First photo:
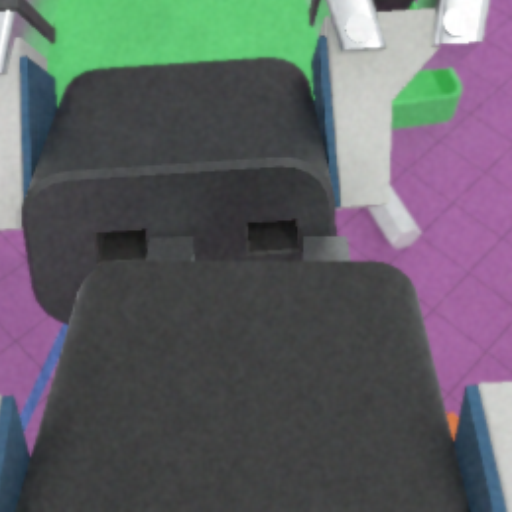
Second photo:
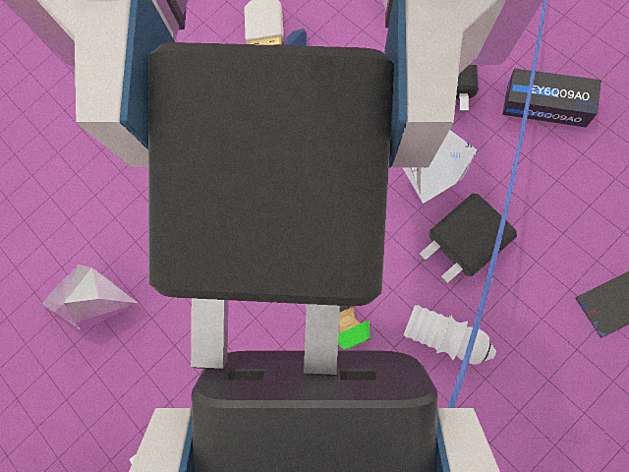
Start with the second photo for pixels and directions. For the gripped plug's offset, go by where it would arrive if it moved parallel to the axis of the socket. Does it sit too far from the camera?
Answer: Yes.

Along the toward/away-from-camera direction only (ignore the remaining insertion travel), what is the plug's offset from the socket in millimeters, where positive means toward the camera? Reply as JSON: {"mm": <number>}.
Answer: {"mm": -1.3}

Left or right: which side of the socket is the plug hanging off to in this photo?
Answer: left

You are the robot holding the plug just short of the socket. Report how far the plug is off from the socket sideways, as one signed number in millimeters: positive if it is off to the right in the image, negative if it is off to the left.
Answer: -7.3 mm

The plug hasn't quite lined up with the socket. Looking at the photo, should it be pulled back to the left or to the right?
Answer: It should be pulled back to the right.

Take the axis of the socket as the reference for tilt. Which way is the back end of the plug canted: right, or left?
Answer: It's canted right.

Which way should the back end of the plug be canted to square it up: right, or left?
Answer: It should be canted left.

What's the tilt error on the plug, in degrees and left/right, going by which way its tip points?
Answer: 2° left

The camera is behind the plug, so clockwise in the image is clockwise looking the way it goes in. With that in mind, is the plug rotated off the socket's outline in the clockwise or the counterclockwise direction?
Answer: It's rotated off in the clockwise direction.
